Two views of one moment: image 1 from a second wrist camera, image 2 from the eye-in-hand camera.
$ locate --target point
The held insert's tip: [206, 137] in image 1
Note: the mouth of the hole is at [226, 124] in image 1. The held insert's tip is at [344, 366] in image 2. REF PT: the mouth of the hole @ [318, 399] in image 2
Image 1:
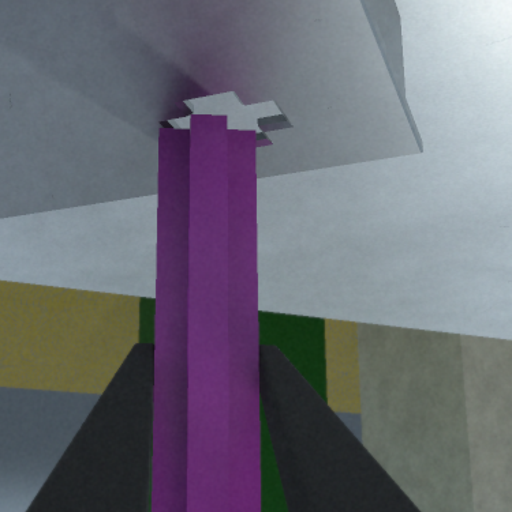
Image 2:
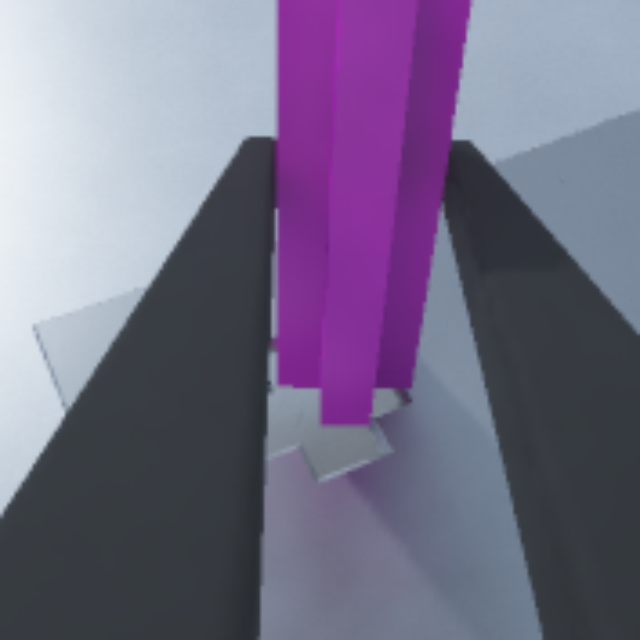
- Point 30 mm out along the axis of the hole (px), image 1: [226, 292]
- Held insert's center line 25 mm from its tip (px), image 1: [206, 272]
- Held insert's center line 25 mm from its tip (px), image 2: [352, 257]
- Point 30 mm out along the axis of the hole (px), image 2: [325, 268]
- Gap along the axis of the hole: 0.2 mm
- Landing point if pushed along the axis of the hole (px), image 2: [344, 366]
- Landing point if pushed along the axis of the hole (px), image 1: [206, 136]

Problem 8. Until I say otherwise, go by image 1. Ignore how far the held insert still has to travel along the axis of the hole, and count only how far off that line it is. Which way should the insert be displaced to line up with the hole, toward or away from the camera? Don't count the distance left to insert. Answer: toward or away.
toward

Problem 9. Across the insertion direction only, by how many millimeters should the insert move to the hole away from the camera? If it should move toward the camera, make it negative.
-4.4 mm

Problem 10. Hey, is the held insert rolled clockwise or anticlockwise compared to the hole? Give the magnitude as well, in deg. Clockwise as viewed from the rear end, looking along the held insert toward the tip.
24 deg clockwise

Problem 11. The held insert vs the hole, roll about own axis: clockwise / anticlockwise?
Clockwise

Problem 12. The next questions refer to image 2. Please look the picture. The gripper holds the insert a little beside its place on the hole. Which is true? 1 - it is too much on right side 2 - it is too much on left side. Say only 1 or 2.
1

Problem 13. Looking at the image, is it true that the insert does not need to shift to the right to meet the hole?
Yes
